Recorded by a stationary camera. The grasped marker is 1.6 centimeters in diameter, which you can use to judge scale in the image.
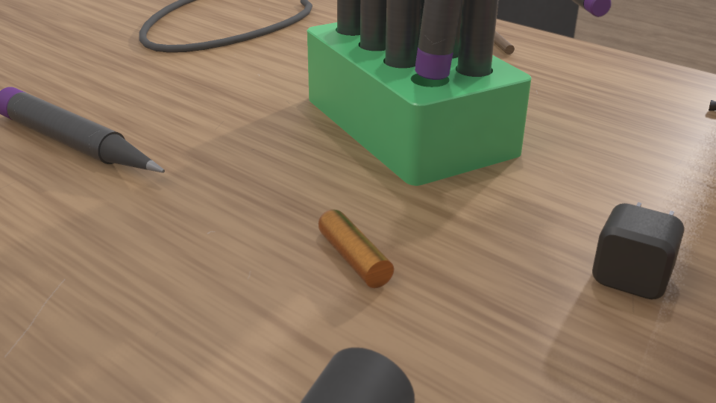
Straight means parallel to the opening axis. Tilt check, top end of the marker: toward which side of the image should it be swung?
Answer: Left
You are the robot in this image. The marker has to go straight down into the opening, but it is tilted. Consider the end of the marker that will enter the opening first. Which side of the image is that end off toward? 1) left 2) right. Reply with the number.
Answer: 1
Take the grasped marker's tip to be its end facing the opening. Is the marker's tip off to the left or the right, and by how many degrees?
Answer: The left, 4.9°
